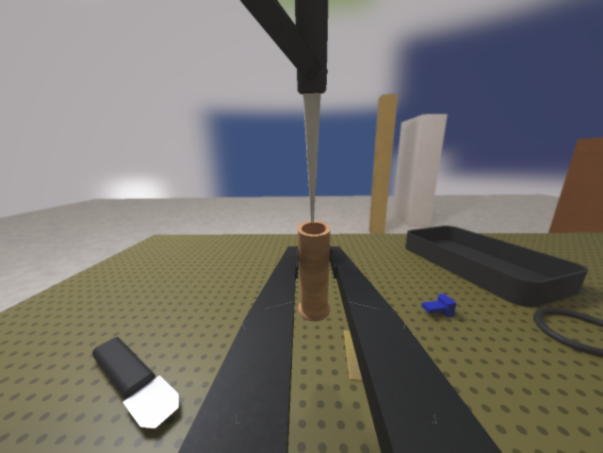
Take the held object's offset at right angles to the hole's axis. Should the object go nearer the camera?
No
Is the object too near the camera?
Yes
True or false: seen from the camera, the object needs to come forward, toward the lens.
False
